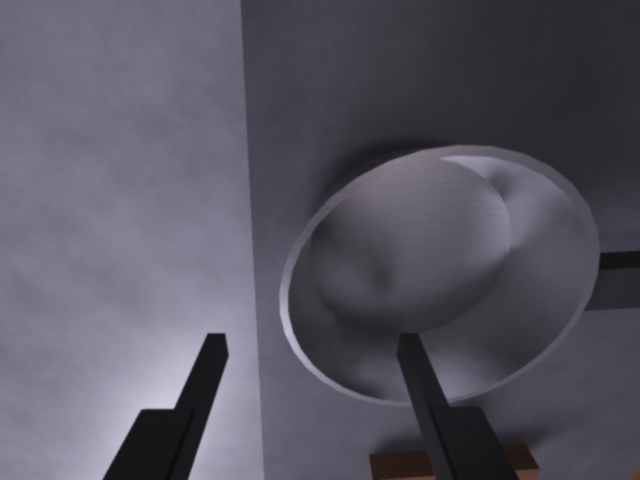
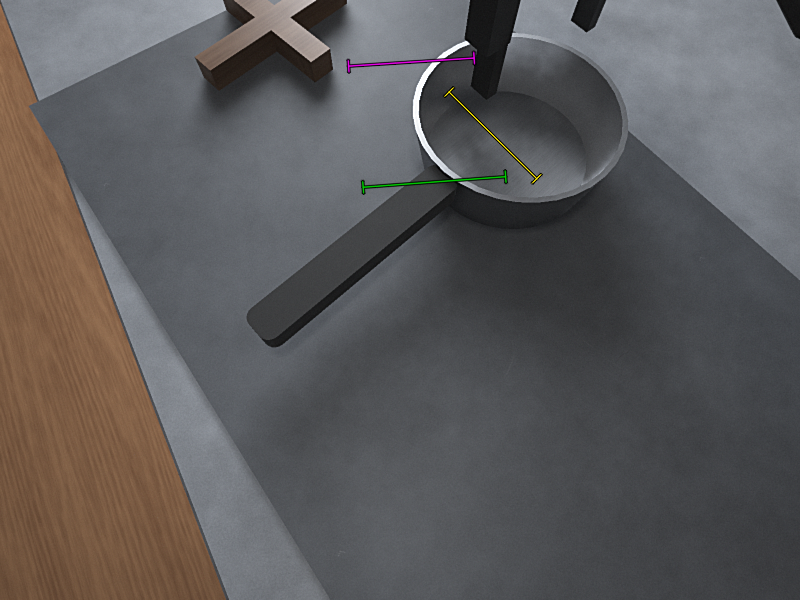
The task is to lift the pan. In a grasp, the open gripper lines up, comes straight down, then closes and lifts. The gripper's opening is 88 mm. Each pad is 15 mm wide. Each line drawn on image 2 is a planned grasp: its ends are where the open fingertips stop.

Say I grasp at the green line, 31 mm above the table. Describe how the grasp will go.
It swings in the fingers, since they grip too far from its center of mass.
